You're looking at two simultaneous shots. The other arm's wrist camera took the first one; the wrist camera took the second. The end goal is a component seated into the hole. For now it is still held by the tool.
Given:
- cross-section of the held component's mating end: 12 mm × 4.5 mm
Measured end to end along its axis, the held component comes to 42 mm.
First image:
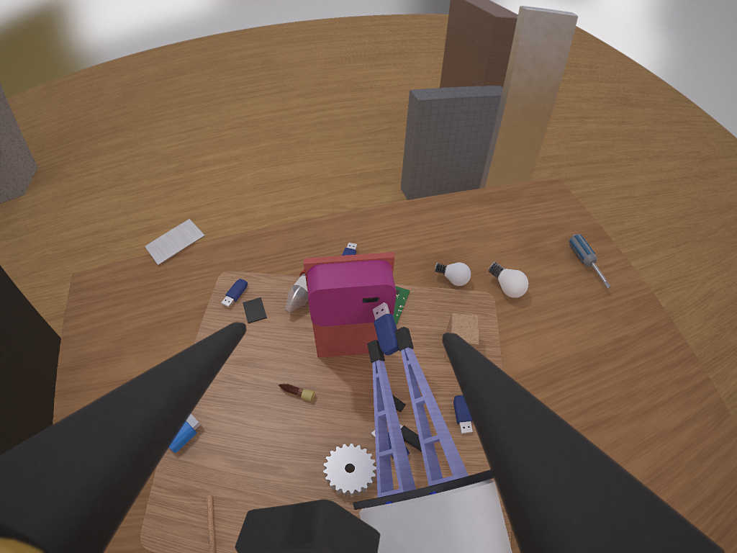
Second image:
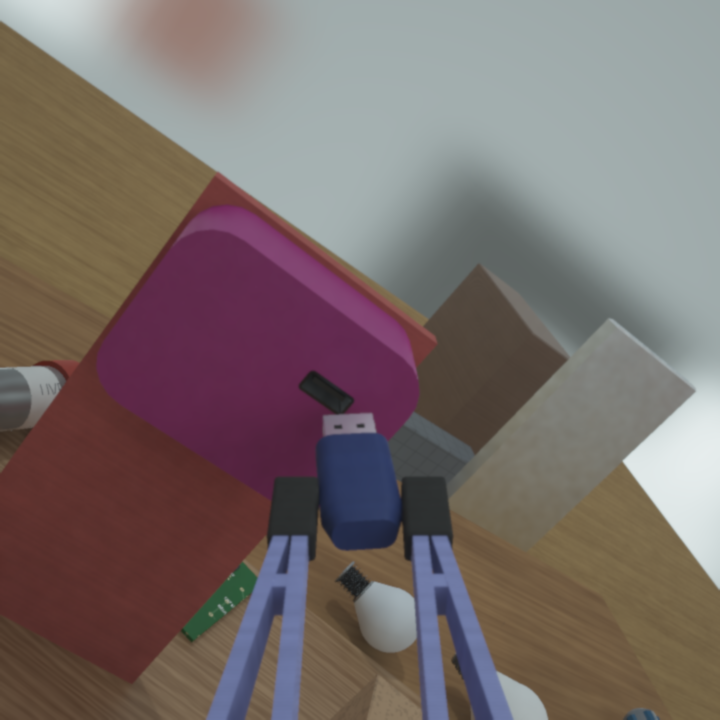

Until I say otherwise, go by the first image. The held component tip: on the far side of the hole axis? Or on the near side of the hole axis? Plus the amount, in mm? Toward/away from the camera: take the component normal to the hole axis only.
0.8 mm to the far side

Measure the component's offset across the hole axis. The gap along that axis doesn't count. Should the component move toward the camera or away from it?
toward

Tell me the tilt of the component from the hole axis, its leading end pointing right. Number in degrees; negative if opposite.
-5

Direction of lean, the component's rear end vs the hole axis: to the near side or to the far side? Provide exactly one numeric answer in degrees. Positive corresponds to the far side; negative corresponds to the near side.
+1

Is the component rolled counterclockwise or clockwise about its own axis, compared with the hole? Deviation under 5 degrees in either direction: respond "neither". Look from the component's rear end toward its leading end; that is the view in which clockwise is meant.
Counterclockwise
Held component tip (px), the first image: (379, 306)
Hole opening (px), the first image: (370, 300)
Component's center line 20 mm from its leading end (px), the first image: (385, 327)
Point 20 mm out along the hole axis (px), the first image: (373, 320)
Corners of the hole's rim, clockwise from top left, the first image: (363, 298), (378, 297), (377, 301), (363, 302)
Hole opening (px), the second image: (326, 393)
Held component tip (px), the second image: (347, 421)
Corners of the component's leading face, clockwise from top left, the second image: (322, 414), (372, 412), (372, 428), (322, 430)
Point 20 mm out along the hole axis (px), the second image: (325, 432)
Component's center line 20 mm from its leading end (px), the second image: (354, 469)
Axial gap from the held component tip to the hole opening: 7.4 mm
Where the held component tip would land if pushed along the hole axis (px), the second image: (347, 407)
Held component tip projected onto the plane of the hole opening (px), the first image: (378, 299)
